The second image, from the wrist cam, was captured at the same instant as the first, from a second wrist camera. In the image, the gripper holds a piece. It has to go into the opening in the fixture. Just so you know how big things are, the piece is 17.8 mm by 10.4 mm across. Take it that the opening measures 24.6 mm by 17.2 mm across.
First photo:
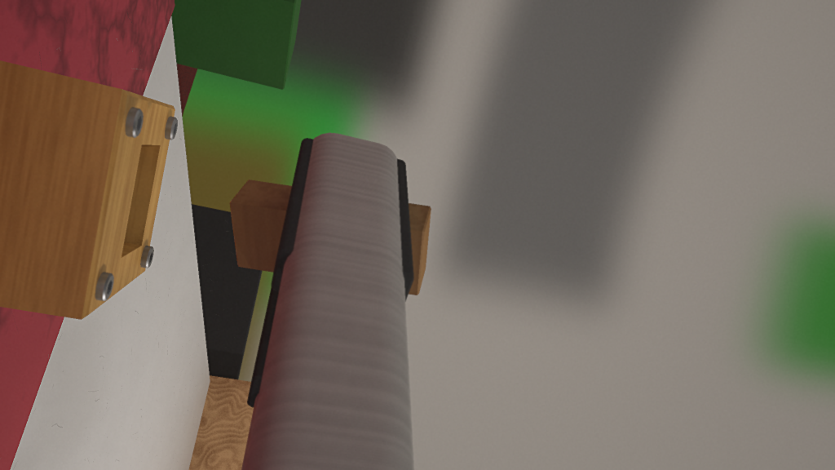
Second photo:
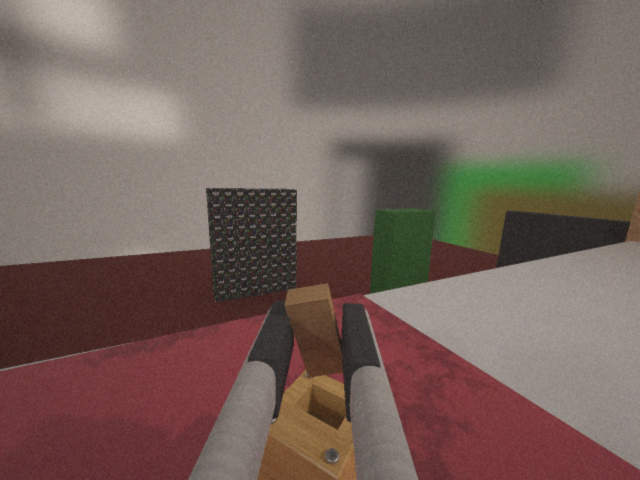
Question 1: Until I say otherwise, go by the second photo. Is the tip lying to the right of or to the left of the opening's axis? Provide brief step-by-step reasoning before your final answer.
Tip at (327, 365), opening at (323, 404)
Gap along the axis ≈ 22.5 mm
Pushed straight in, it lands at (325, 404)
Its miss has a component of 2.2 px to the right
Scale that way ≈ 1.99 px/mm
Offset = 2.2 / 1.99 = 1.1 mm
Answer: Right
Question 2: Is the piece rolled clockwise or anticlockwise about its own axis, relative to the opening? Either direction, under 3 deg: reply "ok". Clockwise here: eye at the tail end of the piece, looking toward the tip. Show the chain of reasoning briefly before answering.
Across its tip, its midline runs from (309, 368) to (345, 363)
Matched to the opening, that would run from (311, 360) to (343, 371)
So it's rolled about 29° anticlockwise
Answer: Anticlockwise
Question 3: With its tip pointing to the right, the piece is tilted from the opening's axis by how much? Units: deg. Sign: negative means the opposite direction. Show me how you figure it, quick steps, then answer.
Tip at (327, 365)
30 mm back along its center line: (313, 318)
If it were straight, that would be at (328, 308)
The difference has a component of 14.5 px to the left
At about 2.23 px/mm, that's 14.5 / 2.23 = 6.5 mm
Its tail end leans asin(6.5 / 30) = 13° that way, so its tip points to the right
Answer: +13
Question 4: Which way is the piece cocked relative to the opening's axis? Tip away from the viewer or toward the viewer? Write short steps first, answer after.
If it were straight, the piece would be seen about 52° from end-on
It's seen about 40° from end-on
Its tail end leans 52 - 40 = 12° toward the viewer, so its tip points away from the viewer
Answer: Away
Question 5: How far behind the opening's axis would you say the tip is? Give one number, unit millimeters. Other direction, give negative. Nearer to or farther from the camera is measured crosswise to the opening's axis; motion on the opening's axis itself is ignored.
-0.1
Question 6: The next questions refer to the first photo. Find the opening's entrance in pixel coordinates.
(141, 198)
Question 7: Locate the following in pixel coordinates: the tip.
(242, 223)
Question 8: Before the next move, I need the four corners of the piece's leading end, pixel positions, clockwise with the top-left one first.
(247, 179), (253, 241), (236, 266), (228, 202)
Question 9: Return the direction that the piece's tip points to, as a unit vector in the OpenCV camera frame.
[-0.98, -0.15, 0.10]
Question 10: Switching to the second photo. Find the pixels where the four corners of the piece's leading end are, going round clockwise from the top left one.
(309, 359), (344, 354), (346, 373), (308, 378)
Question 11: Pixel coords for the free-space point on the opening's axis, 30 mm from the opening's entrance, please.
(325, 351)
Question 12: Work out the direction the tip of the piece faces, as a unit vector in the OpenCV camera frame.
[0.21, 0.89, 0.41]
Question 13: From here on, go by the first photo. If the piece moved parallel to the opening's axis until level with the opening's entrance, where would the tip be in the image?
(141, 203)
